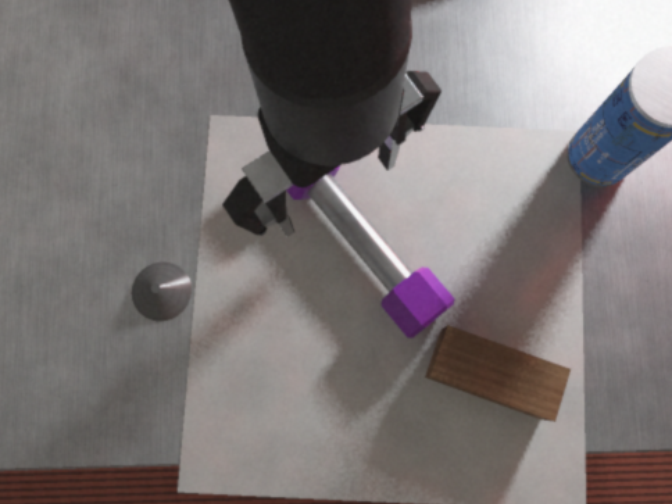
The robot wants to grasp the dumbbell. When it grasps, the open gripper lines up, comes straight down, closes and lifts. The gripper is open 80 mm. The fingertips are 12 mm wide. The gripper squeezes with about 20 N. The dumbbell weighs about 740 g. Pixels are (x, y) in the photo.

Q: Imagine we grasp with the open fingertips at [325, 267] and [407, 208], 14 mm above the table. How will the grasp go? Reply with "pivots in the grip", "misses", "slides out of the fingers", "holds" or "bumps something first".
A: holds
